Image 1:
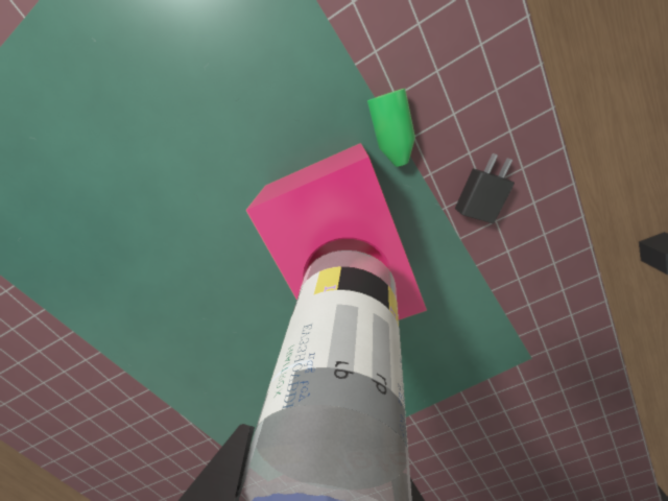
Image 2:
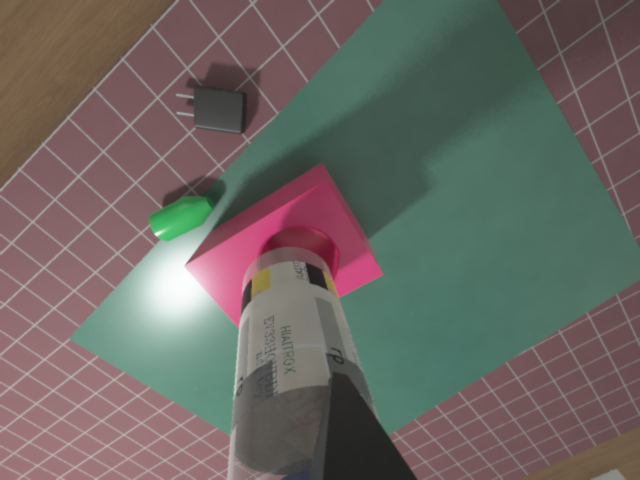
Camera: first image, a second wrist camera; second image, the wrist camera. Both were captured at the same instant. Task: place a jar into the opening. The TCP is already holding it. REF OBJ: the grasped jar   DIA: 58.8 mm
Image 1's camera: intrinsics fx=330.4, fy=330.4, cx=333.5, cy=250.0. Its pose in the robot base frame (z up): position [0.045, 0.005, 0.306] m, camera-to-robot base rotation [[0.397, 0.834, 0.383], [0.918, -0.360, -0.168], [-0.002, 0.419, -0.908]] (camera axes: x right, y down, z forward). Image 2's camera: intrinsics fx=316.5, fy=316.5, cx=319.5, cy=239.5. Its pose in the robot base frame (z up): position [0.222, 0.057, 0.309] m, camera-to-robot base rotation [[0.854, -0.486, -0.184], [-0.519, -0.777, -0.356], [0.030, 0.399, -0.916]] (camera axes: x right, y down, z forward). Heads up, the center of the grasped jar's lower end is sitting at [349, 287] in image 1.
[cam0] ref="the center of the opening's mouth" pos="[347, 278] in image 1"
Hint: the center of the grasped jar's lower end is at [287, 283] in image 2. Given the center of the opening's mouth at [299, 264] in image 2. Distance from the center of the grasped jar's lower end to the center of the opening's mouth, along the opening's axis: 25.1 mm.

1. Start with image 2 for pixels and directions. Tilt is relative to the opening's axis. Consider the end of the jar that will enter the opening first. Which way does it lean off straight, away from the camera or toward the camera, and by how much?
Toward the camera, 4.5°
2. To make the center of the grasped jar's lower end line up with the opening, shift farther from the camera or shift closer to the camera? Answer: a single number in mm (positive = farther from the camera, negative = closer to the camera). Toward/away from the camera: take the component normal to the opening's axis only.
-1.4
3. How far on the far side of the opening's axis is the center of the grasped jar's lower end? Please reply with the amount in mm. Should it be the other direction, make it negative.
+1.4
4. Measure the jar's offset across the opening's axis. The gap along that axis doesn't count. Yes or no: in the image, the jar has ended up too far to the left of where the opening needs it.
Yes
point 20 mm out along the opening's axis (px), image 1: [348, 293]
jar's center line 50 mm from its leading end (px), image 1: [342, 348]
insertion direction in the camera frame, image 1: [0.00, -0.42, 0.91]
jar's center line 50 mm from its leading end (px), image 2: [294, 338]
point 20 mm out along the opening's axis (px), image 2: [298, 278]
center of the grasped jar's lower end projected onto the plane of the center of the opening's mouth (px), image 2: [289, 265]
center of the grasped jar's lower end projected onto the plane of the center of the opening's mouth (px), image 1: [347, 269]
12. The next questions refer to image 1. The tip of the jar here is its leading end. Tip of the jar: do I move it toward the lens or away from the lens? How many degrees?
Away from the lens, 6.3°
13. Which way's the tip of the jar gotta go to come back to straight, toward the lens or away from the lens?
Away
